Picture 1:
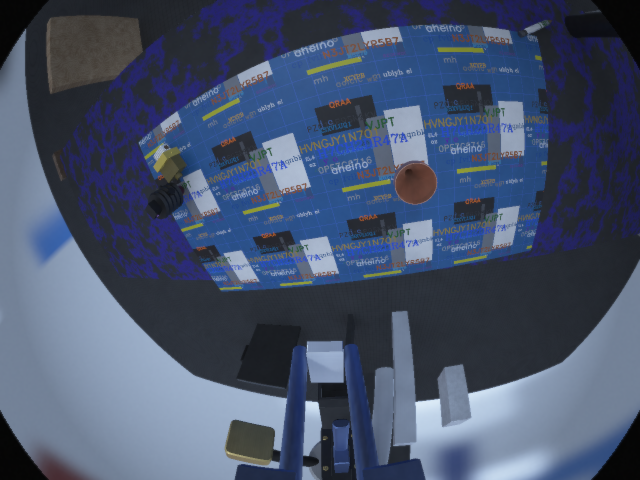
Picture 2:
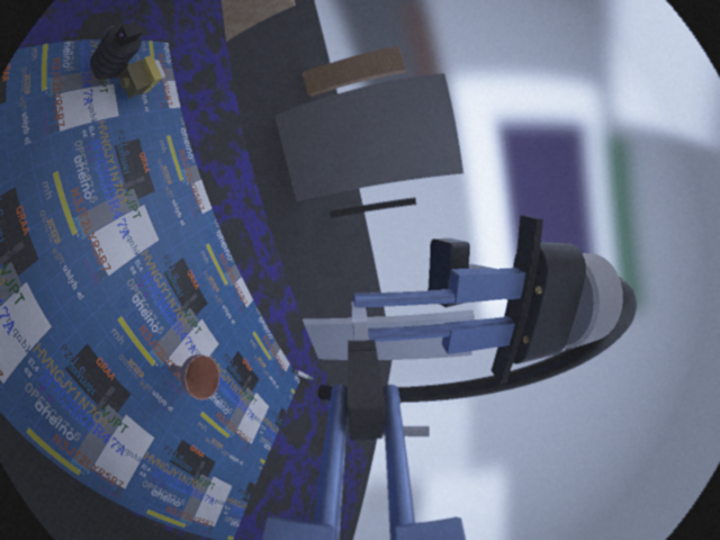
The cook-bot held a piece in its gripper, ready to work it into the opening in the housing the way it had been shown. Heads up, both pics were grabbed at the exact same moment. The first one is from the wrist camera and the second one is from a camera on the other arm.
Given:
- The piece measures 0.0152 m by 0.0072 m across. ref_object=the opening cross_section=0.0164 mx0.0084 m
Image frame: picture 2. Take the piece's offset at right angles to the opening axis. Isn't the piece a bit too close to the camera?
Yes

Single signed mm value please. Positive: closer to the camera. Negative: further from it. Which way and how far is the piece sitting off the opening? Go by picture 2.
4
